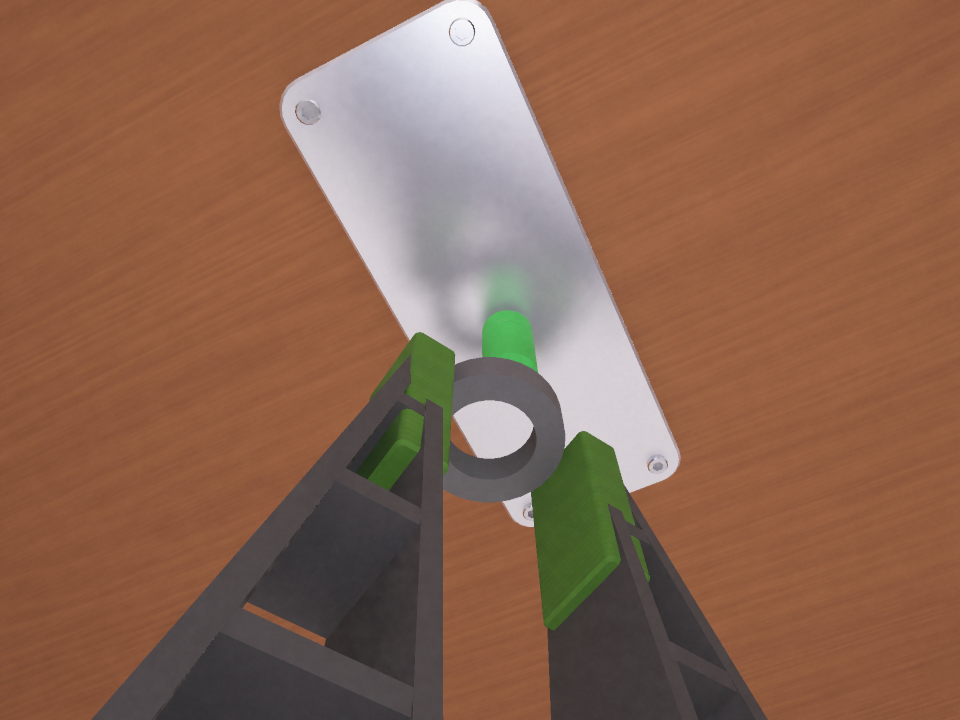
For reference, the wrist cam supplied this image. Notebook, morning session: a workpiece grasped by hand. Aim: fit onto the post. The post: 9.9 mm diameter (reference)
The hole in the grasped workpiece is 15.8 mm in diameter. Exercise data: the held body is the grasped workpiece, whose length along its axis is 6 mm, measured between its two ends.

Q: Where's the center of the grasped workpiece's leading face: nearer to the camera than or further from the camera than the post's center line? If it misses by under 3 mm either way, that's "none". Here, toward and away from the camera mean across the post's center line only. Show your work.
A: Leading end at (489, 421), post at (510, 383)
Gap along the axis ≈ 1.9 mm
Pushed straight on, it lands at (489, 415)
Its miss has a component of 30.9 px further from the camera
Scale that way ≈ 4.94 px/mm
Offset = 30.9 / 4.94 = 6.3 mm
Answer: Further
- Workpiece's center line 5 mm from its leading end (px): (489, 436)
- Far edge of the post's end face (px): (511, 398)
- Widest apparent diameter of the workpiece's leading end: 145 px
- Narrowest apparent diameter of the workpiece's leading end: 124 px
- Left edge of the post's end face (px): (494, 384)
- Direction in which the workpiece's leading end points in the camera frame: [-0.01, -0.45, 0.89]
